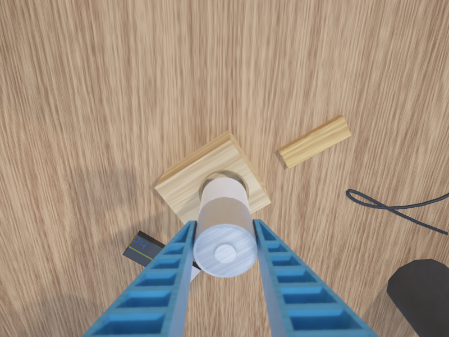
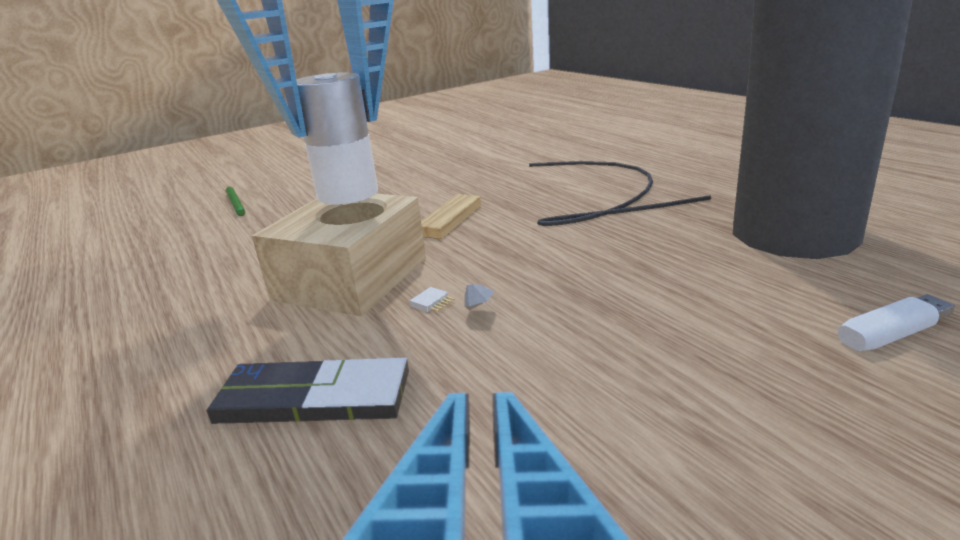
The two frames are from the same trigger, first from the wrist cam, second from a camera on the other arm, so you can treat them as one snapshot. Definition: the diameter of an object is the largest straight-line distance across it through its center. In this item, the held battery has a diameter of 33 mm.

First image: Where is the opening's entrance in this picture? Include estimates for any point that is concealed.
(224, 193)
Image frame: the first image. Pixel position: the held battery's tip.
(224, 197)
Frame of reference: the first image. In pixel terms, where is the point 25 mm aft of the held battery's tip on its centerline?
(224, 215)
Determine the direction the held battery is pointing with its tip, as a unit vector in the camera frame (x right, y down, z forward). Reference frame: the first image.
[-0.01, -0.34, 0.94]
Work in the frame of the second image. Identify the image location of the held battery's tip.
(347, 193)
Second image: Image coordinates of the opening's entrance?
(351, 210)
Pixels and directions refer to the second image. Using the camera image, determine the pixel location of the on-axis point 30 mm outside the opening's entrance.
(341, 157)
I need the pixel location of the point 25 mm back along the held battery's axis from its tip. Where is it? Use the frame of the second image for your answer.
(339, 148)
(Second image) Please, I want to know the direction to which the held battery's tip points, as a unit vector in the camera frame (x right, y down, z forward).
[0.08, 0.89, 0.45]
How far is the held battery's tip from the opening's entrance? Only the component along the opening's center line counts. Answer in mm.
9.5 mm
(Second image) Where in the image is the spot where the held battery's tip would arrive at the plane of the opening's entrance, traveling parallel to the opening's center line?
(350, 210)
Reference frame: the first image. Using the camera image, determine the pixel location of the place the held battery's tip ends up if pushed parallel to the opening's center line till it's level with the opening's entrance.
(224, 192)
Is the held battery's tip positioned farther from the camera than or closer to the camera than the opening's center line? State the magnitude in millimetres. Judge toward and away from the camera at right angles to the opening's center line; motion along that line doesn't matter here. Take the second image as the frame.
1.1 mm farther
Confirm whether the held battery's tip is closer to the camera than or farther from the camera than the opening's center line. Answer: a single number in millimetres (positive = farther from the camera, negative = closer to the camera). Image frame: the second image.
1.1
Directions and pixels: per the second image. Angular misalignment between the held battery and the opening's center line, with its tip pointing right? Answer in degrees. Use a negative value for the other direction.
0
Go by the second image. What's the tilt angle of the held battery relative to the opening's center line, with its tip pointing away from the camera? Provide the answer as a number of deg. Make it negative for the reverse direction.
0
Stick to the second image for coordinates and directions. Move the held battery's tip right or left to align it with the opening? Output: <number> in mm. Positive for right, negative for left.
0.2
